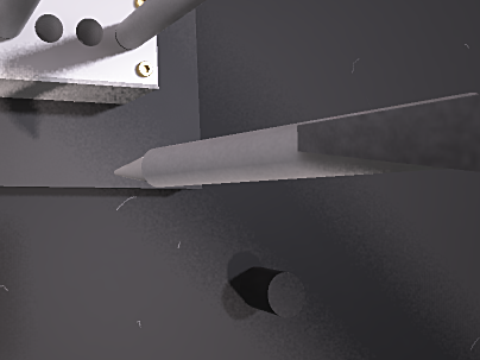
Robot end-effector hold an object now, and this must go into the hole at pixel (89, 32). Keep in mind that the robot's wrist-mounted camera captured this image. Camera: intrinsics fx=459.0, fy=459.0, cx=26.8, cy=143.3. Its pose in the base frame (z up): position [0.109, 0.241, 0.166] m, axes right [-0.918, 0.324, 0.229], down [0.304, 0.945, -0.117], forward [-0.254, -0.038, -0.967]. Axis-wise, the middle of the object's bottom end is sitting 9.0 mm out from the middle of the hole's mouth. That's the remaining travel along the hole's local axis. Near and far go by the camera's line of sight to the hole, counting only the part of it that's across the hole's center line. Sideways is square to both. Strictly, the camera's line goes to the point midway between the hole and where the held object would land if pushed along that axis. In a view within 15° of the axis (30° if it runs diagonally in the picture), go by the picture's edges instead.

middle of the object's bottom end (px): (116, 172)
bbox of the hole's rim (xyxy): [76, 18, 103, 46]
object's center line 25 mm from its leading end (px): (181, 164)
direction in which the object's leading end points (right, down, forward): [-0.42, 0.13, 0.90]
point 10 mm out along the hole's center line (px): (102, 19)
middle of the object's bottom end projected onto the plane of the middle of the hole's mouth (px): (103, 174)

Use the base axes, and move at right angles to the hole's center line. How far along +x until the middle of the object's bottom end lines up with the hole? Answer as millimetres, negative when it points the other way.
-11.0

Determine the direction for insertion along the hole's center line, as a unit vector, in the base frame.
[0.00, 0.00, -1.00]

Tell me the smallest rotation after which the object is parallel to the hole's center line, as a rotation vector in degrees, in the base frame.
[3, 11, 0]

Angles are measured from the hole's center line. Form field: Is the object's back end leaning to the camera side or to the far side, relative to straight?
The back end leans 11° to the far side.

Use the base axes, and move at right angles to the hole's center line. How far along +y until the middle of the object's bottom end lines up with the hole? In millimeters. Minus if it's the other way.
-42.3
